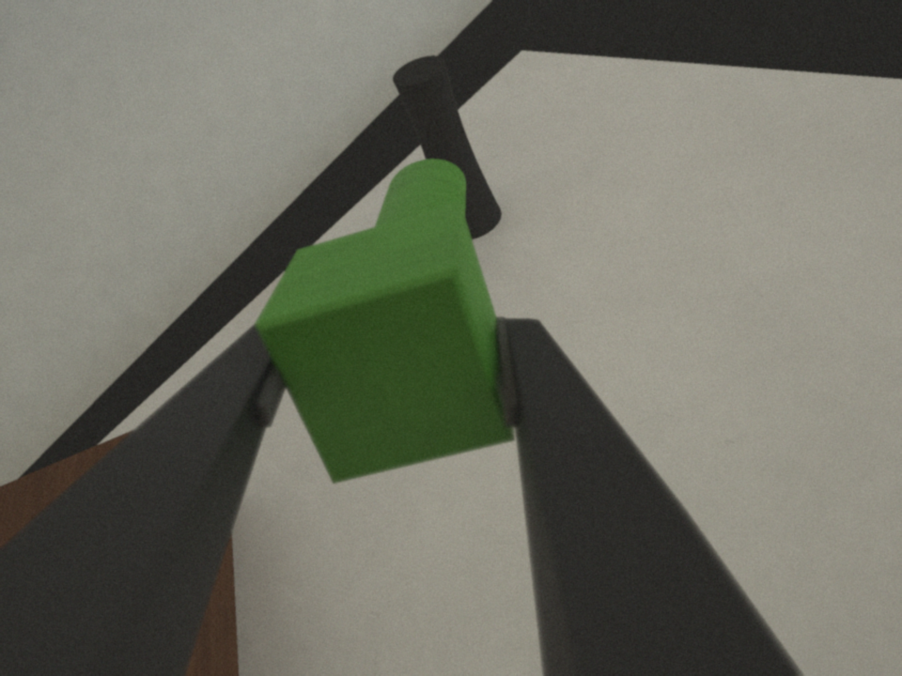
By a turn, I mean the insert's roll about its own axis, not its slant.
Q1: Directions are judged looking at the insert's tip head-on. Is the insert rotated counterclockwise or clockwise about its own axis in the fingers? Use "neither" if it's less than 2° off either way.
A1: Clockwise

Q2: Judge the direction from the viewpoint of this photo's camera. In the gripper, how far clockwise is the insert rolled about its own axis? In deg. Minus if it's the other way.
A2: -17
